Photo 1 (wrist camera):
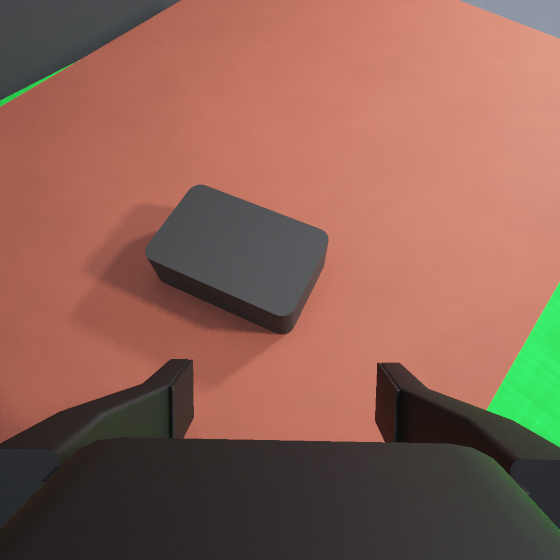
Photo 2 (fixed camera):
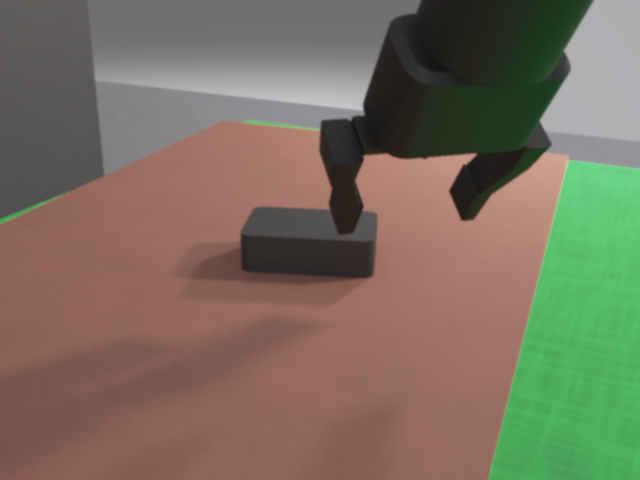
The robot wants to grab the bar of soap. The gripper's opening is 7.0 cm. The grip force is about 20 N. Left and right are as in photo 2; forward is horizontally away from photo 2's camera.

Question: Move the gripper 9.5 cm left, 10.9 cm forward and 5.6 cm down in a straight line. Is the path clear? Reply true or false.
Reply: false
